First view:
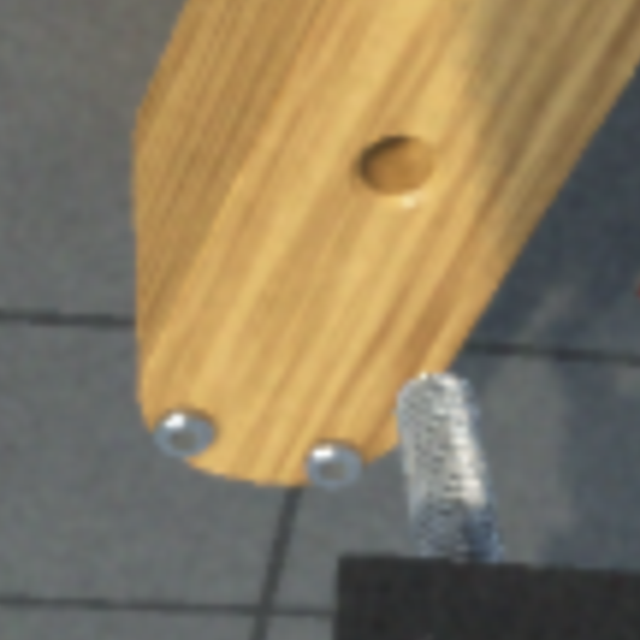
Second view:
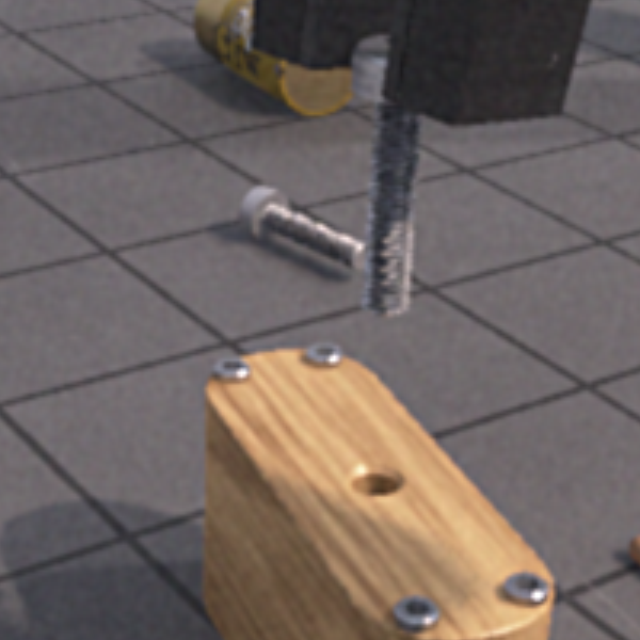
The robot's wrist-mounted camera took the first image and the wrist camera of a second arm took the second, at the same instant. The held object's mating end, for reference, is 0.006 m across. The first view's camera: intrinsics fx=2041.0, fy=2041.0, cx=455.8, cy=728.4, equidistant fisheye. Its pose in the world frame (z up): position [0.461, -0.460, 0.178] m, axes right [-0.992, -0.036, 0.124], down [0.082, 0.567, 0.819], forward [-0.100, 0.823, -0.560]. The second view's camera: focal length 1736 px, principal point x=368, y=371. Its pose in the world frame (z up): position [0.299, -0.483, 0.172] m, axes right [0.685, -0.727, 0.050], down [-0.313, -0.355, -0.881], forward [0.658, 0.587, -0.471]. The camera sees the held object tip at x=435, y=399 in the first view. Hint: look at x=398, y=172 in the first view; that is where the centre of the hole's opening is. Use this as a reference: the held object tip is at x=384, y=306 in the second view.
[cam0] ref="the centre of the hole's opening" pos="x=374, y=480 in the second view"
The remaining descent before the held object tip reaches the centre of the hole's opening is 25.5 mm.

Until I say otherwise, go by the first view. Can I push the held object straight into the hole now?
Yes. It's lined up and straight, so slide it straight in.

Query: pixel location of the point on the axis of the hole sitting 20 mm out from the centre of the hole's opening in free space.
x=426, y=345

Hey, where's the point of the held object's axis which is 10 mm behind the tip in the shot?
x=451, y=503

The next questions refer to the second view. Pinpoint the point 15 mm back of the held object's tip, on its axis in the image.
x=392, y=195

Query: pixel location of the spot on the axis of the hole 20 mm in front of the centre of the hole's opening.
x=383, y=345

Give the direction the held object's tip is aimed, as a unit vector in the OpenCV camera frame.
[-0.06, 0.88, 0.47]

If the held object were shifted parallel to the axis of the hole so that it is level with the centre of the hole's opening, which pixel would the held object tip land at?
x=374, y=479

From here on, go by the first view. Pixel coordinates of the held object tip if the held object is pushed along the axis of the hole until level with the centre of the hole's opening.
x=397, y=173
